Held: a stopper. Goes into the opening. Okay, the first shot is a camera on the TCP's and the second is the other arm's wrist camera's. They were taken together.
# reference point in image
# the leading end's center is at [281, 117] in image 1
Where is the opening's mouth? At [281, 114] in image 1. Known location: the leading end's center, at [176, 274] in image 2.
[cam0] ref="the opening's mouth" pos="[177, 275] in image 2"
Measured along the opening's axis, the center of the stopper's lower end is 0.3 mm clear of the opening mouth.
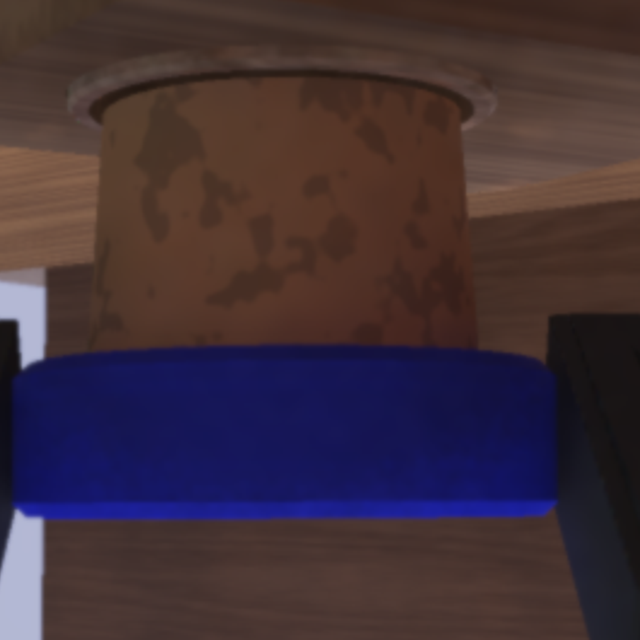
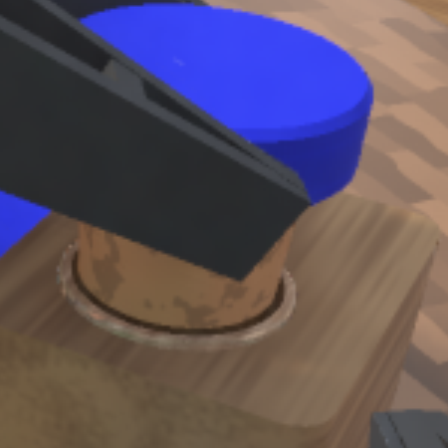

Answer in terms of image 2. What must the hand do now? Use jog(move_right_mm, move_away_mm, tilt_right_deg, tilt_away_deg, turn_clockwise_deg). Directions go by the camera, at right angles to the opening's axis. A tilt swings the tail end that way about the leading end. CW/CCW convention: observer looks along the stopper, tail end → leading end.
jog(0.2, 0.0, 0, 0, 0)
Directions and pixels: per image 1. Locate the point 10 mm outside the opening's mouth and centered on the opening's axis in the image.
[281, 254]
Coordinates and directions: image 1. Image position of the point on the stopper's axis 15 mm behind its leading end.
[282, 328]
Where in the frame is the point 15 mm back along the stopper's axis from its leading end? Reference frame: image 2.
[194, 165]
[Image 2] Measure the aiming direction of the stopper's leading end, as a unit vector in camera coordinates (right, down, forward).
[-0.07, 0.79, 0.61]
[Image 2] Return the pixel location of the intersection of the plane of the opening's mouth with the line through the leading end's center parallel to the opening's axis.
[176, 275]
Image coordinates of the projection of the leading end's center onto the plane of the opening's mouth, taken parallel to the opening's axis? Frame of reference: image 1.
[281, 113]
